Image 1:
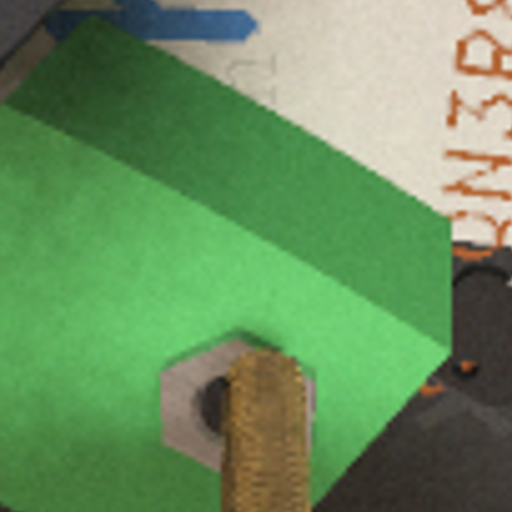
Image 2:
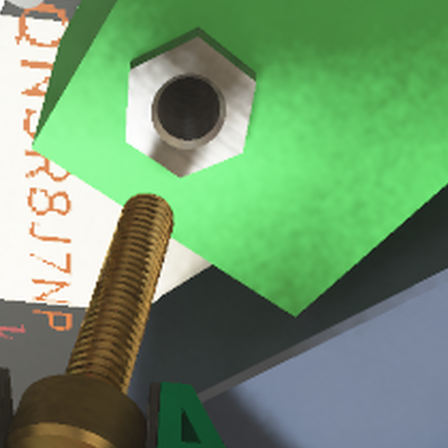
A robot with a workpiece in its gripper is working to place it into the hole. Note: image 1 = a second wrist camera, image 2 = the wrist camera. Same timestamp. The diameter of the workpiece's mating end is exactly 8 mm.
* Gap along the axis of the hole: 9 mm
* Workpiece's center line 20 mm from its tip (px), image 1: x=265, y=504
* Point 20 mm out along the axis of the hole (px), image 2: x=183, y=196
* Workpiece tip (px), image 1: x=264, y=380
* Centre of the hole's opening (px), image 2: x=188, y=112
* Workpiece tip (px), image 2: x=148, y=216
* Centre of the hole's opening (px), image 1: x=236, y=413

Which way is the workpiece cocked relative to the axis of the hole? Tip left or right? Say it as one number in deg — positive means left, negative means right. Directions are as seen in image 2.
-7

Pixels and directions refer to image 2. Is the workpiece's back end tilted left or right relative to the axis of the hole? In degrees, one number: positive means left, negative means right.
7

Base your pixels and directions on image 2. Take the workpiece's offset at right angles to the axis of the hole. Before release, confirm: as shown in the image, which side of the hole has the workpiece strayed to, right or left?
Left

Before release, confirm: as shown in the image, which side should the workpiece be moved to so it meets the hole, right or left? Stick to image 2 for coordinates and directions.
Right

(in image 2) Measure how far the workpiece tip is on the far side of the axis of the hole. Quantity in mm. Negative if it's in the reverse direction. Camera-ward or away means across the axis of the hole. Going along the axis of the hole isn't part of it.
11

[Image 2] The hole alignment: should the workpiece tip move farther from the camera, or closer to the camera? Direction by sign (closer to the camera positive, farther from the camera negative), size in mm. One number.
11
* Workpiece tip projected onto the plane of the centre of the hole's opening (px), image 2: x=151, y=180
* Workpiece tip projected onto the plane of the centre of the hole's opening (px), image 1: x=275, y=335
